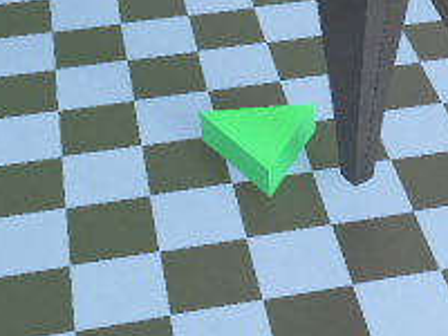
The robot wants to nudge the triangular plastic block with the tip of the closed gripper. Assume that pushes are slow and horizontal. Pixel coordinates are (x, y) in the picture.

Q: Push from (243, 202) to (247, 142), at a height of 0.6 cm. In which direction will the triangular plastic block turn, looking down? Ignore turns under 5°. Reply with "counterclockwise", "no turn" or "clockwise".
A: no turn
